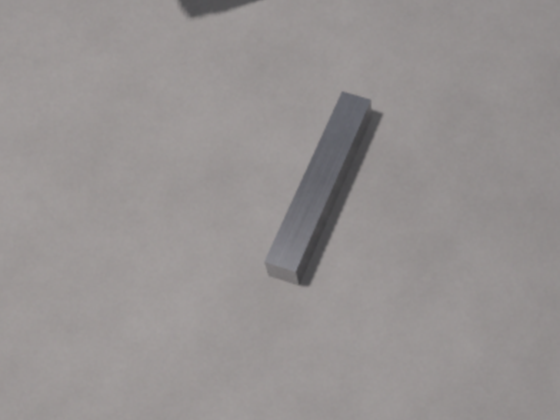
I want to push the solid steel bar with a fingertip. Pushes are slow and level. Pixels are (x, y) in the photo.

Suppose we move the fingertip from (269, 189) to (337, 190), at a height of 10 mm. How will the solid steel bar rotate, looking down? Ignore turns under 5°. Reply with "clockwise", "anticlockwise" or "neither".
anticlockwise
